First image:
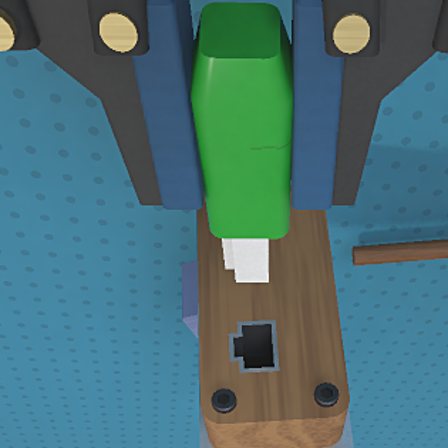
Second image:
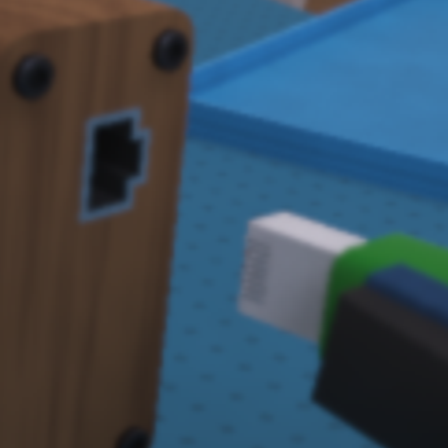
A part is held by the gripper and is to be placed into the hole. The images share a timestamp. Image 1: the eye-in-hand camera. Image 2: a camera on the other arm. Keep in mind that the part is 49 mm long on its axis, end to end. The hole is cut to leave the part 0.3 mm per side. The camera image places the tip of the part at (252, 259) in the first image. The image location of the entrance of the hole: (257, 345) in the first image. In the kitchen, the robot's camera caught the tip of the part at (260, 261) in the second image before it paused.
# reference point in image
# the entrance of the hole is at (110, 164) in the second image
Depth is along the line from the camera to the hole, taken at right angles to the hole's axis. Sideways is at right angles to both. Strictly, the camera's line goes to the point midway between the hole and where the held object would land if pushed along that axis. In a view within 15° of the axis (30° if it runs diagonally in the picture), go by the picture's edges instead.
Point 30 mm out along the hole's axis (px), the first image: (253, 264)
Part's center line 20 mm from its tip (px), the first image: (248, 188)
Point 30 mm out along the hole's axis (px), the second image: (286, 239)
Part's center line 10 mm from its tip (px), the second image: (325, 285)
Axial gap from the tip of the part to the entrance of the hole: 26.4 mm
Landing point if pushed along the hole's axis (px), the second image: (108, 194)
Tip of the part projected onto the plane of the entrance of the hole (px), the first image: (256, 331)

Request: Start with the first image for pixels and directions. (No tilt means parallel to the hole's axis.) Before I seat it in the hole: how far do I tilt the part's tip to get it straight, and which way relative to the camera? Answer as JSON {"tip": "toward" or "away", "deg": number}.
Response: {"tip": "toward", "deg": 2}

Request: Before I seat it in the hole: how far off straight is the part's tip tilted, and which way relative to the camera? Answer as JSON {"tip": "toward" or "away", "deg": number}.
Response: {"tip": "away", "deg": 2}

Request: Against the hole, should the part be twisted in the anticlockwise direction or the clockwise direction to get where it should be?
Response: anticlockwise

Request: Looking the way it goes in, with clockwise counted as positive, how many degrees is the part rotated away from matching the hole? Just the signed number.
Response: +3

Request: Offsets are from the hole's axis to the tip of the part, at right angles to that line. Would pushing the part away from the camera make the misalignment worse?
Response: Yes

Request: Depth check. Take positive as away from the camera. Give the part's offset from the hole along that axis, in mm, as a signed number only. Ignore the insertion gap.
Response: +4.2

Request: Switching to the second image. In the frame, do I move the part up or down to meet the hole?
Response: up

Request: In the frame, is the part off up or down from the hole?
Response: down
